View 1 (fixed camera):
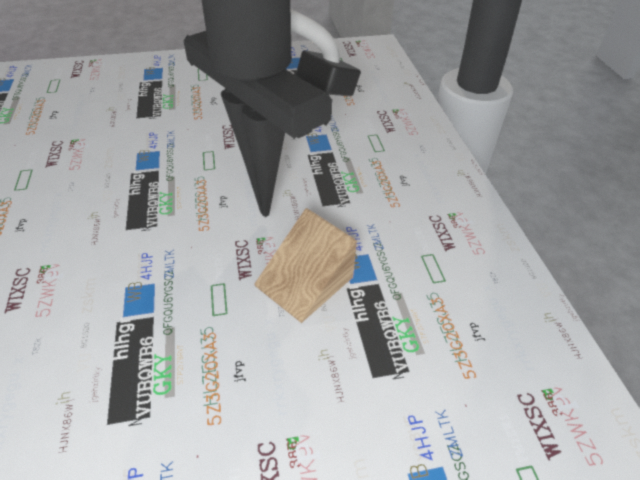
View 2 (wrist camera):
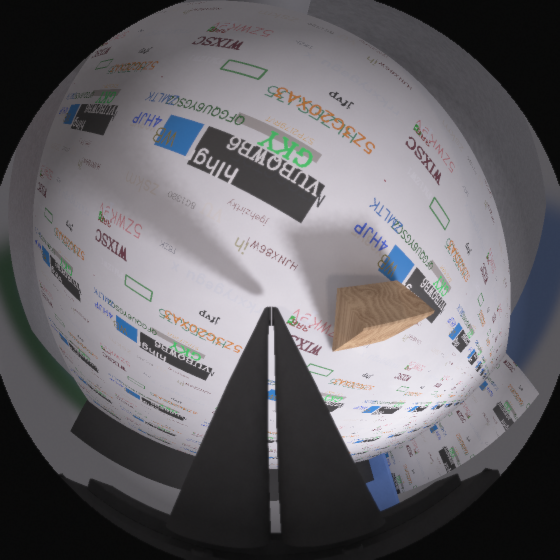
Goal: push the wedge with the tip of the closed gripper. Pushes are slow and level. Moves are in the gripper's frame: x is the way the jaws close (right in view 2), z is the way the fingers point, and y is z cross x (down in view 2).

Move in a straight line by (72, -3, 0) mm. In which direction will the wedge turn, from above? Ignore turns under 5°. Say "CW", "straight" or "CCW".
CW
